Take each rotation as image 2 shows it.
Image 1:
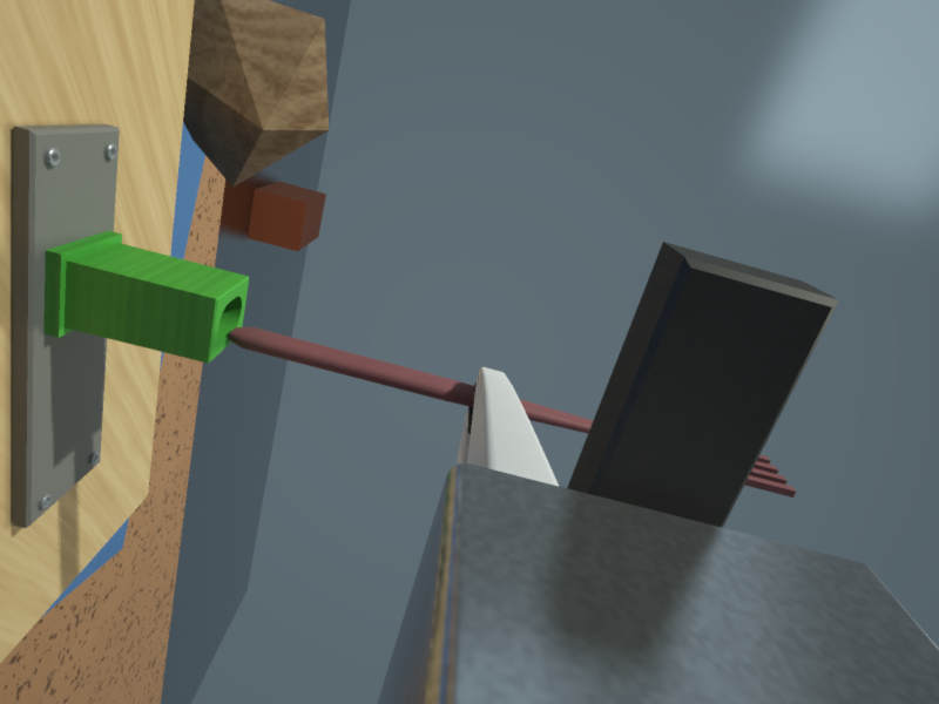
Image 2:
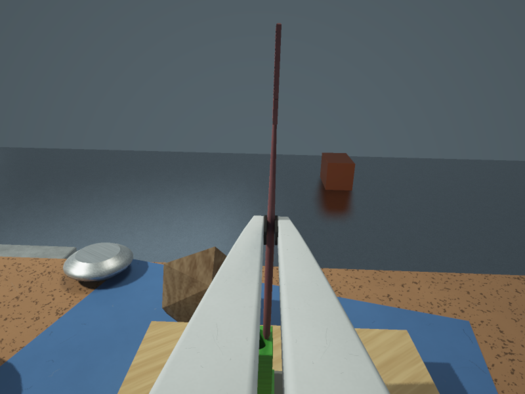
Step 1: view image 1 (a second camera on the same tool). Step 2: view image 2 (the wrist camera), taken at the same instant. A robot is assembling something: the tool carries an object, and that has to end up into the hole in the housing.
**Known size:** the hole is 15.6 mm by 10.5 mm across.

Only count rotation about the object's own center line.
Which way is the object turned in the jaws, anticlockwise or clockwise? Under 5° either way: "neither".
neither
